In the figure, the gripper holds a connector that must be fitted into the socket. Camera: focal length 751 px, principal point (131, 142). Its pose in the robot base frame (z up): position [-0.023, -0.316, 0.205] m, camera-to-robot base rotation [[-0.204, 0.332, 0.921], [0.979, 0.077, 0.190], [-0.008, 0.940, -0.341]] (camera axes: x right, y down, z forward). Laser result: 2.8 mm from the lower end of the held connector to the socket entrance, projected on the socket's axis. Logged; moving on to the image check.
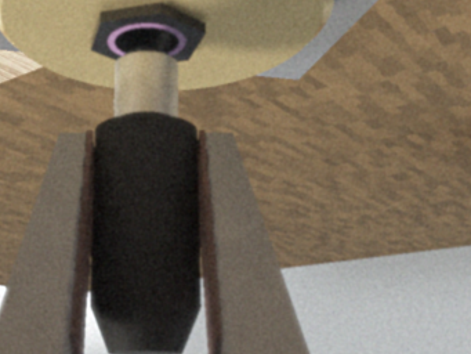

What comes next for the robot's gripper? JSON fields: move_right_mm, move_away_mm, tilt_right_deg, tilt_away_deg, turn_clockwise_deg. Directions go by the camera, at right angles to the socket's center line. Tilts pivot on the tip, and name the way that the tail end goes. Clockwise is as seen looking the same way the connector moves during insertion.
{"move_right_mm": 0.0, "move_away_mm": -0.1, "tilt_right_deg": 0, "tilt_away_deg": 0, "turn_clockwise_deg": 0}

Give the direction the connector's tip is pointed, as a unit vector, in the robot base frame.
[0.00, 0.00, -1.00]

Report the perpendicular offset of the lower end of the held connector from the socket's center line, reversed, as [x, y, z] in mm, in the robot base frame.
[-0.1, 0.0, 0.0]

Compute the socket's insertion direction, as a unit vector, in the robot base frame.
[0.00, 0.00, -1.00]

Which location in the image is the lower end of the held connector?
(146, 57)

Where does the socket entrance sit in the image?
(146, 42)

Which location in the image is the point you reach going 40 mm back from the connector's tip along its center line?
(145, 288)

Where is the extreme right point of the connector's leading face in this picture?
(168, 57)

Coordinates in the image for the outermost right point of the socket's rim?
(179, 42)

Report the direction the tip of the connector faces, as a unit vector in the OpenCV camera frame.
[0.01, -0.94, 0.34]

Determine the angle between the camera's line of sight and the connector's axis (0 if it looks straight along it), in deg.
64 deg

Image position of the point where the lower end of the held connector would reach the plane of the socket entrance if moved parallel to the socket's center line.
(146, 42)

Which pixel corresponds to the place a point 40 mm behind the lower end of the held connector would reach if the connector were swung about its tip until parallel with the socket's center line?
(146, 288)
